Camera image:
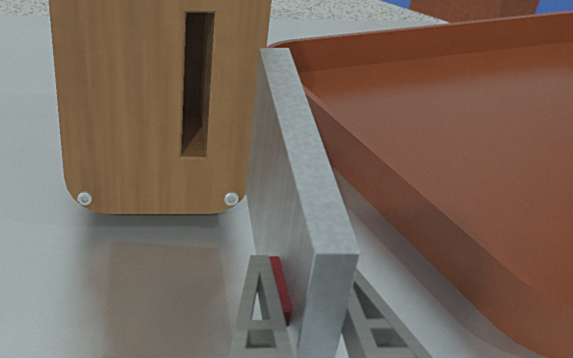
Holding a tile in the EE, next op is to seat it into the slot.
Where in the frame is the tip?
(265, 124)

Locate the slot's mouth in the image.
(196, 90)

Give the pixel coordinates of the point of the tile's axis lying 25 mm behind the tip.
(278, 179)

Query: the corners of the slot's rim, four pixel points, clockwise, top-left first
(185, 13), (215, 13), (206, 157), (181, 157)

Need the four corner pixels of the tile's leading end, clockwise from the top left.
(259, 47), (288, 47), (270, 191), (245, 191)

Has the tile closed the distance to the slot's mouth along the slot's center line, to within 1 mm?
no

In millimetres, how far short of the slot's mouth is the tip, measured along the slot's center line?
13.6 mm

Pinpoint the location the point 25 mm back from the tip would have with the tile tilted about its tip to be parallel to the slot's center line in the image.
(280, 176)

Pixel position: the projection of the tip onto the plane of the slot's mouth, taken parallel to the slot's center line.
(258, 101)

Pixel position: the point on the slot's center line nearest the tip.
(199, 113)

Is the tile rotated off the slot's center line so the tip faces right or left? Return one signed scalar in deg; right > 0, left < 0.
1.3

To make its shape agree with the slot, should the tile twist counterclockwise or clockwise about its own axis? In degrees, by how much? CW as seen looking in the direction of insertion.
0.6° clockwise

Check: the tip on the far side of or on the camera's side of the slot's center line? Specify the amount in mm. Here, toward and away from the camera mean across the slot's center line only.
7.1 mm to the far side

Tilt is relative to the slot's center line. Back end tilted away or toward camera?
away

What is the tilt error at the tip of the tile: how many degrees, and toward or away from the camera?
1.7° toward the camera

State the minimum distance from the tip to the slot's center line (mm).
16.3
